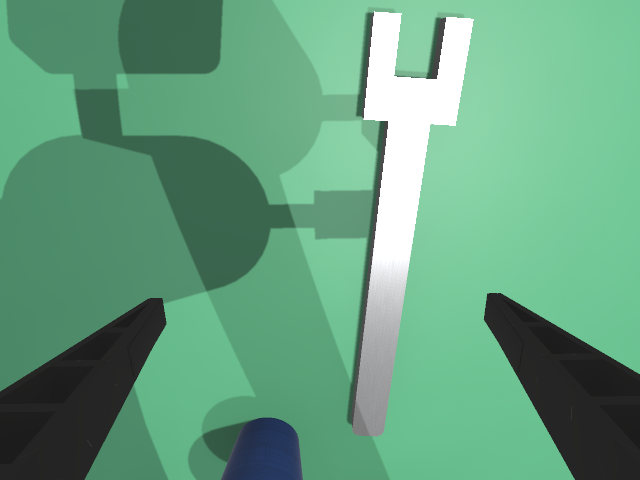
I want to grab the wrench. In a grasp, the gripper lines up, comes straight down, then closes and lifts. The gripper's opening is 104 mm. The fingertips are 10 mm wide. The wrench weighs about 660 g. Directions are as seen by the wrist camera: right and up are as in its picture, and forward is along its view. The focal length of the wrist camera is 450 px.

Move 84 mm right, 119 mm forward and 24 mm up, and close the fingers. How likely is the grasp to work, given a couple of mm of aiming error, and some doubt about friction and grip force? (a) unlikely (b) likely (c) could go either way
a
